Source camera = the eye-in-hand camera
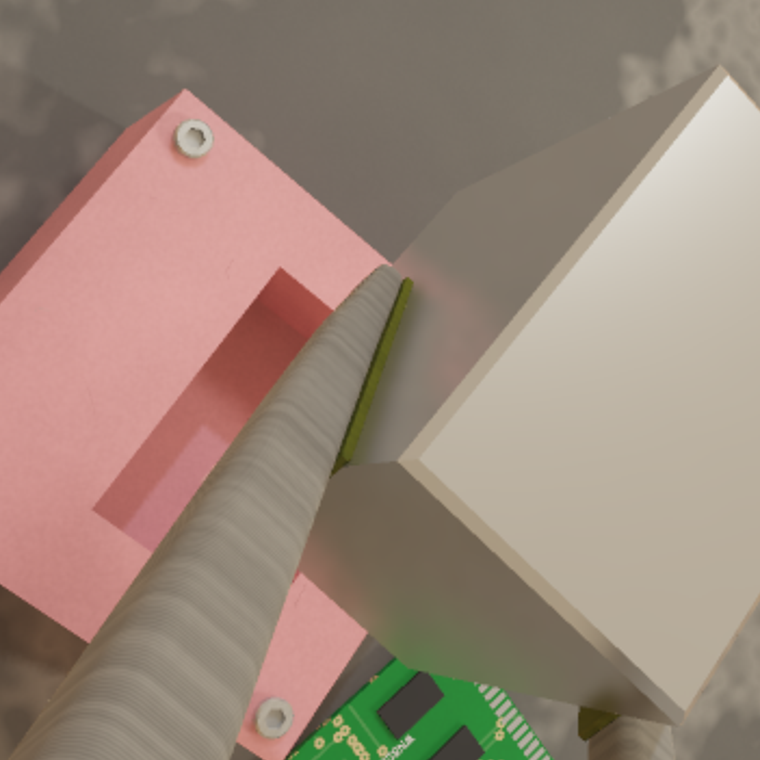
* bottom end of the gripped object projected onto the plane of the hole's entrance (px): (251, 414)
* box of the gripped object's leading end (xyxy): [209, 203, 618, 655]
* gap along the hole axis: 65 mm
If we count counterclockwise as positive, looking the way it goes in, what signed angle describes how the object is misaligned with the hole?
-6°
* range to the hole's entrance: 22.8 cm
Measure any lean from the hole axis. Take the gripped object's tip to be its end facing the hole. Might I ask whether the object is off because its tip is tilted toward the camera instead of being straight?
No
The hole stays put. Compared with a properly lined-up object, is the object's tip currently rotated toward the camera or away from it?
The tip is rotated 2° away from the camera.
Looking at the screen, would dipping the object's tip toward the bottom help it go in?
No
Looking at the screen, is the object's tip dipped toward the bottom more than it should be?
Yes
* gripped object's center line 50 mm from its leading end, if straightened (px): (678, 430)
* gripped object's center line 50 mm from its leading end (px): (666, 383)
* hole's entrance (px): (270, 445)
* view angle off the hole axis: 18°
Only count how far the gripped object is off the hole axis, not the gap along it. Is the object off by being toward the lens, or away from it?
Toward the lens, 3 mm.
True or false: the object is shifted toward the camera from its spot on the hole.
True
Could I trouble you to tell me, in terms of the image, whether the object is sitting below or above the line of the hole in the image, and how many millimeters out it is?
Above, 4 mm
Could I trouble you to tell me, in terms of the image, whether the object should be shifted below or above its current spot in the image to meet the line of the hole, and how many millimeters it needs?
Below, 4 mm
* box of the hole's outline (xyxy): [91, 266, 428, 629]
